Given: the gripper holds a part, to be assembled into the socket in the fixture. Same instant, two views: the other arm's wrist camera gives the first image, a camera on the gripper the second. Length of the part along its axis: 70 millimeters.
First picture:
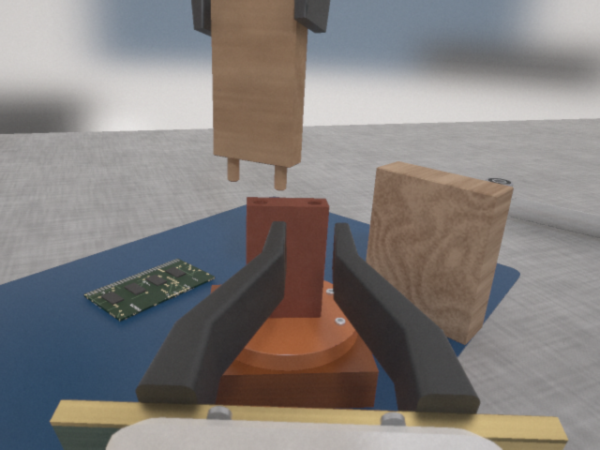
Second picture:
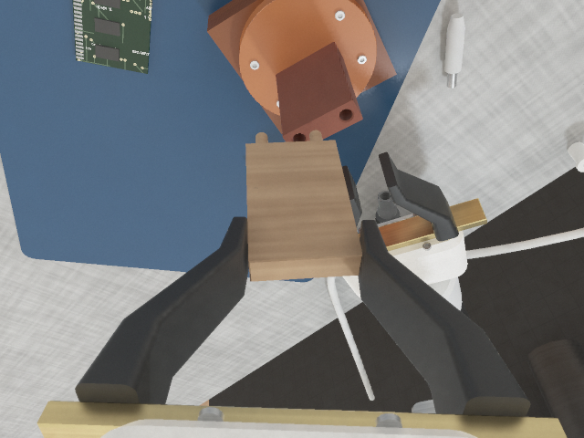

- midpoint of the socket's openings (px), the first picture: (287, 201)
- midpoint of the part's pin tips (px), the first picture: (256, 184)
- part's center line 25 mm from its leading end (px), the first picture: (257, 124)
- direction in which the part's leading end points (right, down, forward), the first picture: [-0.05, 0.93, 0.36]
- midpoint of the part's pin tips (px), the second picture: (288, 135)
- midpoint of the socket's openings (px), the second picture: (322, 127)
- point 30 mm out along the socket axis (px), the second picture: (332, 174)
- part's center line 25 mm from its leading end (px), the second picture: (293, 174)
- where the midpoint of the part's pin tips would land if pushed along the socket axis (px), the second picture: (287, 128)
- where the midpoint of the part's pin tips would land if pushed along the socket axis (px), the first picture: (256, 195)
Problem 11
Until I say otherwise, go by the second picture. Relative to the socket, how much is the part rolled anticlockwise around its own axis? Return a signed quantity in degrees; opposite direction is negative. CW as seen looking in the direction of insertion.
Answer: -30
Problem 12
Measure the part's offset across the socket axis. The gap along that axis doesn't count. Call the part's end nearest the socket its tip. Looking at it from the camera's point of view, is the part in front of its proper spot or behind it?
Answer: front
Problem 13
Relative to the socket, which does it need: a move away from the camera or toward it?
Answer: away
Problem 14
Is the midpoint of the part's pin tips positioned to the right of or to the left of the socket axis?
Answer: left
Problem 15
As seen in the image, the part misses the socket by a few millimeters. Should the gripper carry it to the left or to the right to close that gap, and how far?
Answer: To the right, 14 mm
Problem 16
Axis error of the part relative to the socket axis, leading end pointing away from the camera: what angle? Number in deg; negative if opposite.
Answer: 0
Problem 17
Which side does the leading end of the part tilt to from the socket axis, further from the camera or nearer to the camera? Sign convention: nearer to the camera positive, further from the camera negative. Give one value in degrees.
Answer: 0
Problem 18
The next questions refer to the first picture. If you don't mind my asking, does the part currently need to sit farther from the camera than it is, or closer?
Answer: closer
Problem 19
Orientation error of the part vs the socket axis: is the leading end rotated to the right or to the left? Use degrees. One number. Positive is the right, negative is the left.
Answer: 0
